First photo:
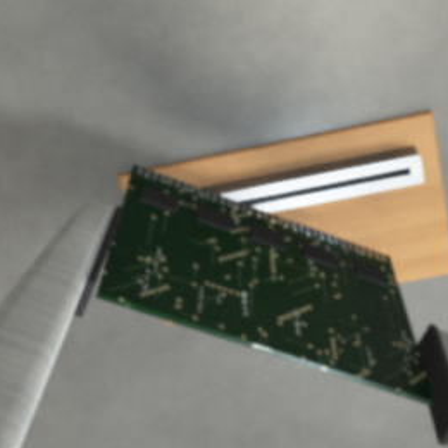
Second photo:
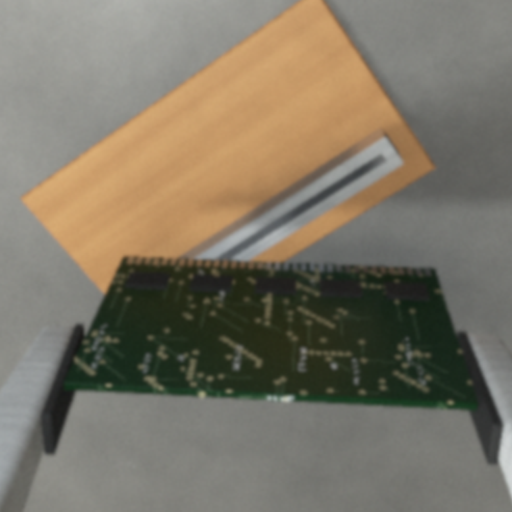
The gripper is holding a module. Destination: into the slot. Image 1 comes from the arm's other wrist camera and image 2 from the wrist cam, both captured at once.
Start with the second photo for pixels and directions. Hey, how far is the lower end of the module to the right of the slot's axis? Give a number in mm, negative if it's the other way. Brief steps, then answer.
Leading end at [277, 264], slot at [257, 236]
Gap along the axis ≈ 13.7 mm
Pushed straight in, it lands at [276, 238]
Its miss has a component of 18.6 px to the right
Scale that way ≈ 4.05 px/mm
Offset = 18.6 / 4.05 = 4.6 mm
So: +4.6
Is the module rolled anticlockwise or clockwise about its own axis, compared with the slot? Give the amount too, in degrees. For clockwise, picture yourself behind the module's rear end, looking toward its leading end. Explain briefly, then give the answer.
Across its leading end, its midline runs from [129, 258] to [428, 270]
Matched to the slot, that would run from [159, 335] to [406, 186]
So it's rolled about 36° clockwise
So: 36° clockwise
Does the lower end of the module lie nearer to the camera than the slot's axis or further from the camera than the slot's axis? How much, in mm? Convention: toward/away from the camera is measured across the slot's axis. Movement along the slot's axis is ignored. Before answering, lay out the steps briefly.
The second photo: leading end at [277, 264], slot at [257, 236]
The first photo: leading end at [264, 213], slot at [279, 196]
Let g be the gap along the axis, d the offset away from the second photo's camera, and s the offset to the right in the second photo
s ≈ 4.6 mm
In the second photo it looks 6.4 mm out along the axis: 0.44 g + 0.9 d - 0.02 s = 6.4
In the first photo it looks 4.3 mm out along the axis: 0.46 g - 0.81 d - 0.36 s = 4.3
Solving: g = 13.8 mm, d = 0.5 mm
So: 0.5 mm further
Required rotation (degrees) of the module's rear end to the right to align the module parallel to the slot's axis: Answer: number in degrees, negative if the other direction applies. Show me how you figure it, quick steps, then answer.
Leading end at [277, 264]
50 mm back along its center line: [267, 390]
If it were straight, that would be at [281, 399]
The difference has a component of 13.5 px to the left
At about 5.67 px/mm, that's 13.5 / 5.67 = 2.4 mm
Its rear end leans asin(2.4 / 50) = 3° that way, so its leading end points to the right
So: +3
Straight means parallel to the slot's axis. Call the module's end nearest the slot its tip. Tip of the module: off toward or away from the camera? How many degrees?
Away, 2°
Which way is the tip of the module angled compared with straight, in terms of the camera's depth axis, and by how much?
Away from the camera, 2°
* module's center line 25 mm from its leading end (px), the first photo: [267, 270]
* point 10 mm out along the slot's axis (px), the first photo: [280, 213]
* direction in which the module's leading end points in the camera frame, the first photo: [-0.01, -0.44, 0.90]
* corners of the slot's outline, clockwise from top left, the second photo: [141, 304], [378, 154], [384, 162], [147, 311]
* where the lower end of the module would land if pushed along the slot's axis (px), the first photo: [264, 189]
